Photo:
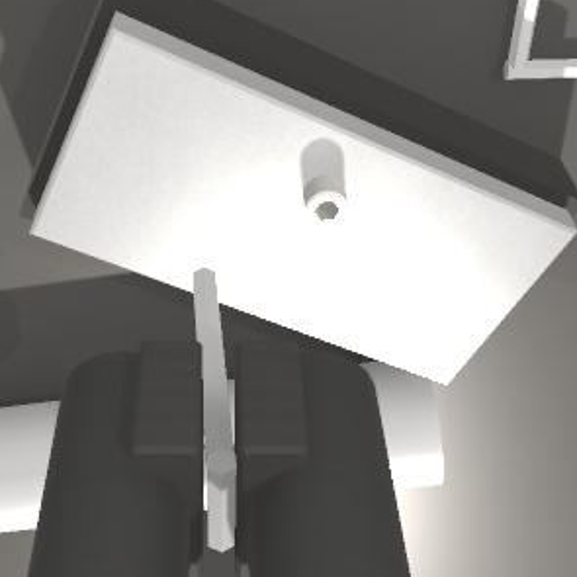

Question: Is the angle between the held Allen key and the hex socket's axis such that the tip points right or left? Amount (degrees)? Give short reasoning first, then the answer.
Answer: Tip at (203, 276)
30 mm back along its center line: (220, 466)
If it were straight, that would be at (199, 461)
The difference has a component of 20.0 px right
At about 10.27 px/mm, that's 20.0 / 10.27 = 1.9 mm
Its back end leans asin(1.9 / 30) = 4° that way, so its tip points left
So: 4 deg left

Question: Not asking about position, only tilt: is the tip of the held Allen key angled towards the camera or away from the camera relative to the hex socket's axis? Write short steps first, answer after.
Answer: If it were straight, the held Allen key would be seen about 37° from end-on
It's seen about 38° from end-on
Its back end leans 38 - 37 = 1° away from the camera, so its tip points towards the camera
So: Towards

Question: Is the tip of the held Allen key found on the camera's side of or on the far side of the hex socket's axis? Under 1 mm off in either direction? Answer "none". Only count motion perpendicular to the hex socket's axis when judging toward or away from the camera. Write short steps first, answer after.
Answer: Tip at (203, 276), hex socket at (327, 211)
Gap along the axis ≈ 24.3 mm
Pushed straight in, it lands at (205, 173)
Its miss has a component of 47.2 px towards the camera
Scale that way ≈ 5.95 px/mm
Offset = 47.2 / 5.95 = 7.9 mm
So: Camera's side

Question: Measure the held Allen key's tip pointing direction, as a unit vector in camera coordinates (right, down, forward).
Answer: [-0.07, -0.65, 0.75]

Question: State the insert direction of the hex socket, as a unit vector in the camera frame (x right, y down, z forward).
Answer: [0.00, -0.63, 0.77]

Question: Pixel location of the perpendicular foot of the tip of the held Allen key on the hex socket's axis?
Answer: (344, 315)

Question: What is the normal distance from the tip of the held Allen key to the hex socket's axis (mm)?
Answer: 18.7
